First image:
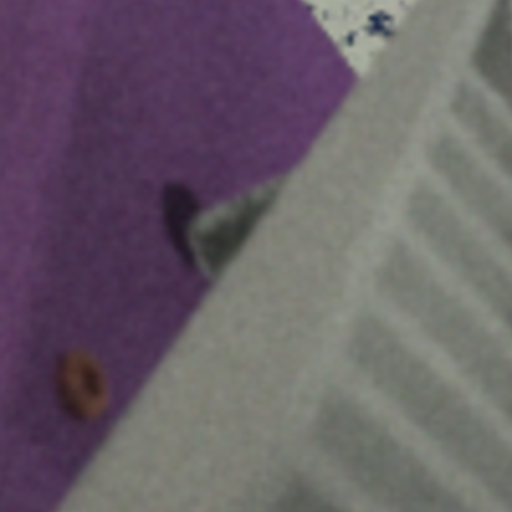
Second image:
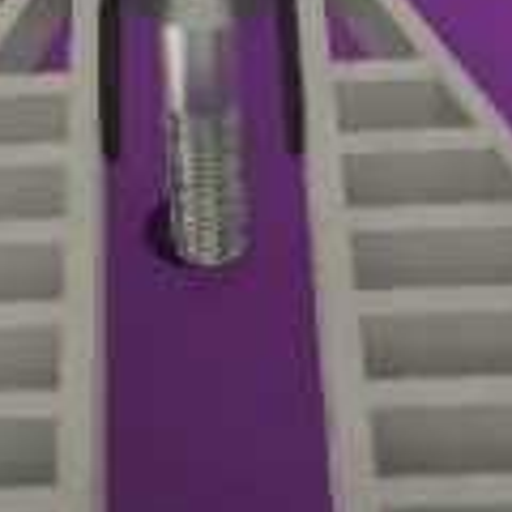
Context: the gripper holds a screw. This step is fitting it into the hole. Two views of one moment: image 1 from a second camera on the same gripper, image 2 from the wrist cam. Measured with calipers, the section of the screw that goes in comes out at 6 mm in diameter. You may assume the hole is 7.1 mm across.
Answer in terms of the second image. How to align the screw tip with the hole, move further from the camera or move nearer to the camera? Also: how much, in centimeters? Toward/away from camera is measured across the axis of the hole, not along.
0.15 cm further

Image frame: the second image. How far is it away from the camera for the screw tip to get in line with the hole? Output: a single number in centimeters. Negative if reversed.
0.15

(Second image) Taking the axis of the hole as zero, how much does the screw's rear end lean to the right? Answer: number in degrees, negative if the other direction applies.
-6.3
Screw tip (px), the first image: (212, 252)
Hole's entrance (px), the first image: (187, 226)
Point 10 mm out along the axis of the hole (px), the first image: (305, 183)
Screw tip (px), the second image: (209, 239)
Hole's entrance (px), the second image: (185, 232)
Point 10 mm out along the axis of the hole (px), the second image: (194, 149)
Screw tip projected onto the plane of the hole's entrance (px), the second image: (208, 249)
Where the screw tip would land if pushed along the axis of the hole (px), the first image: (198, 258)
